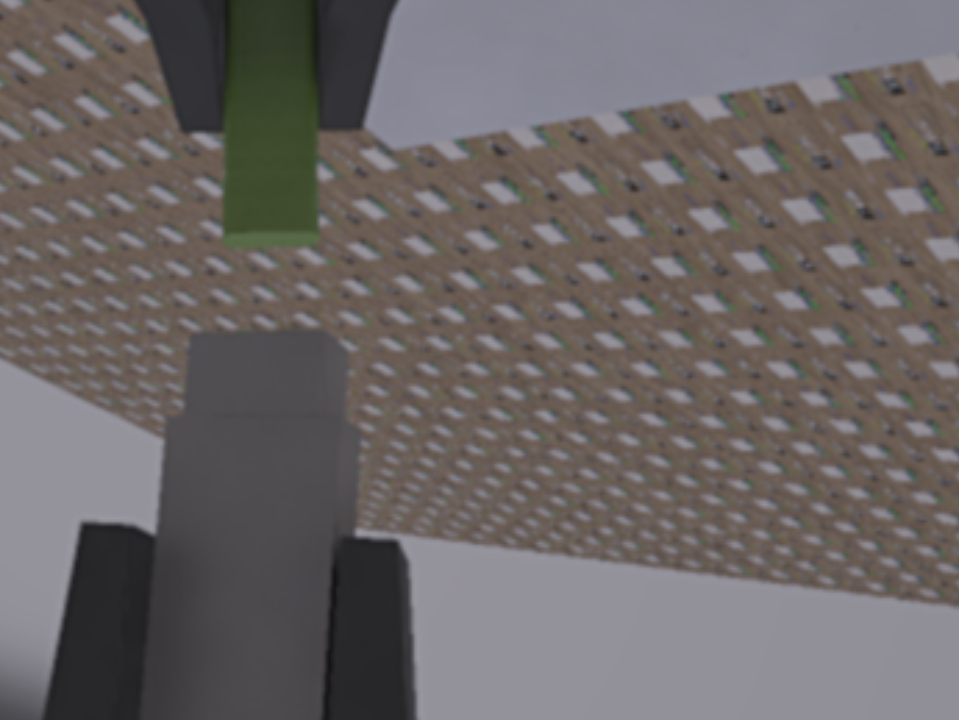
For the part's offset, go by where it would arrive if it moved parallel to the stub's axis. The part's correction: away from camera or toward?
Away from the camera.
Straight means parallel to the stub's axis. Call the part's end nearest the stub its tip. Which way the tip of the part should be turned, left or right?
It should be turned to the left.
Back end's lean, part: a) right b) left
b
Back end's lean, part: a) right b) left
b
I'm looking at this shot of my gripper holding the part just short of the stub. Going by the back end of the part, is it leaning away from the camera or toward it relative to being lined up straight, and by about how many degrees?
Away from the camera, 8°
